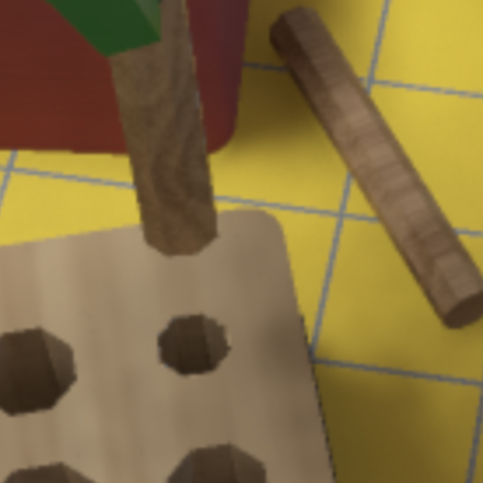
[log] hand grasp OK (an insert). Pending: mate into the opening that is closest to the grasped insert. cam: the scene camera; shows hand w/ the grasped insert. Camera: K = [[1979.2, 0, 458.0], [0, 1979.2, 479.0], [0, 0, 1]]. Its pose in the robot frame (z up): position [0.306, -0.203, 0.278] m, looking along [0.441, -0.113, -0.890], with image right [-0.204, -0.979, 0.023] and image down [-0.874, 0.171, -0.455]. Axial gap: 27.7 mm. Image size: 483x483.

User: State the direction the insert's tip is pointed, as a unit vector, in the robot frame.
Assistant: [-0.18, 0.01, -0.98]

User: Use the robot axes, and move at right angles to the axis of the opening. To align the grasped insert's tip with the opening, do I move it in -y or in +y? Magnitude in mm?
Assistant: 1.2 mm +y

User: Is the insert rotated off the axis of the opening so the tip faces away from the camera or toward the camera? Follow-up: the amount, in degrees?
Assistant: 10° toward

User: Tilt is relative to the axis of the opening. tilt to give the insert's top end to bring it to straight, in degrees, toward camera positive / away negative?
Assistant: +10°

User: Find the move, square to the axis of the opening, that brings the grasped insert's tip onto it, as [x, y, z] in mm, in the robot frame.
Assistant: [-0.4, 1.2, 0.0]

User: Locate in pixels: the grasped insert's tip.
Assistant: (181,229)

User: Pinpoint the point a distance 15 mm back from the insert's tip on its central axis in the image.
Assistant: (166,143)

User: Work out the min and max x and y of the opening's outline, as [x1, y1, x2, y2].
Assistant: [157, 313, 228, 374]

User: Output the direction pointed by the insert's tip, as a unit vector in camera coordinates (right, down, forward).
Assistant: [0.01, 0.60, 0.80]

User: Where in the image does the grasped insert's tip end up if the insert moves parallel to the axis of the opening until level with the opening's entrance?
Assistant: (201,339)

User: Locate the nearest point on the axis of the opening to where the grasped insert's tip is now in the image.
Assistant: (172,233)

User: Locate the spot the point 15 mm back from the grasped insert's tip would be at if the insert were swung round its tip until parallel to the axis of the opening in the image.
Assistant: (168,159)
